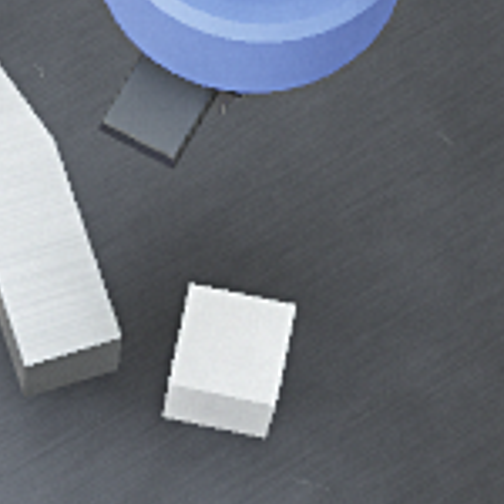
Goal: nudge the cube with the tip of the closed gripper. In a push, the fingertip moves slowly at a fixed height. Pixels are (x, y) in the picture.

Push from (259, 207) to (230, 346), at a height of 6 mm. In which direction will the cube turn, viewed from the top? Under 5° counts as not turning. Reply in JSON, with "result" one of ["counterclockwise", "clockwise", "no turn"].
{"result": "no turn"}
